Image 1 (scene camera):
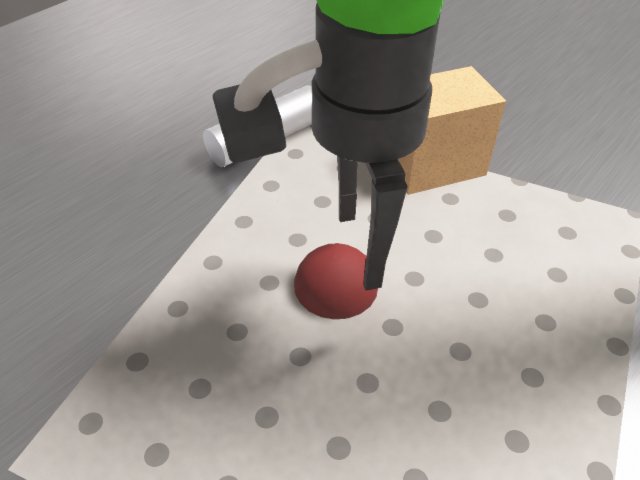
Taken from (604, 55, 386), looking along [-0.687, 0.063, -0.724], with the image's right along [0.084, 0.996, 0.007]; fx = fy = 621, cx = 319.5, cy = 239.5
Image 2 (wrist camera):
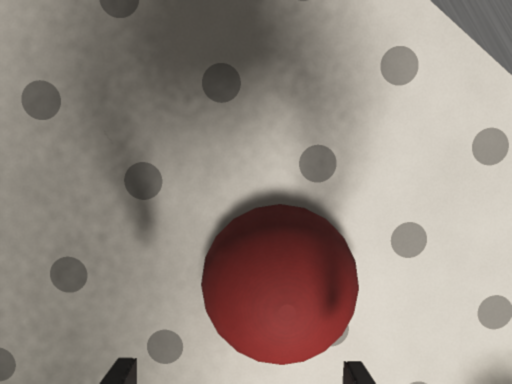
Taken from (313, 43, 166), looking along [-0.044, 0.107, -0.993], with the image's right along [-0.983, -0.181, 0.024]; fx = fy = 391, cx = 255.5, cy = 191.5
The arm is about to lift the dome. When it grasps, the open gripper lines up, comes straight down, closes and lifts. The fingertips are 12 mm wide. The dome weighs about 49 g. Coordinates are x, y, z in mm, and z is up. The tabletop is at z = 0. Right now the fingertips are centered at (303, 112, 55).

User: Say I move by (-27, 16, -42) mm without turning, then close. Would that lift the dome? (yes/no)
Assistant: no

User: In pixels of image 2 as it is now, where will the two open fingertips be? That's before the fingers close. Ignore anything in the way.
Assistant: (224, 364) and (372, 366)

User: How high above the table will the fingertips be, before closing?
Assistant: 13 mm
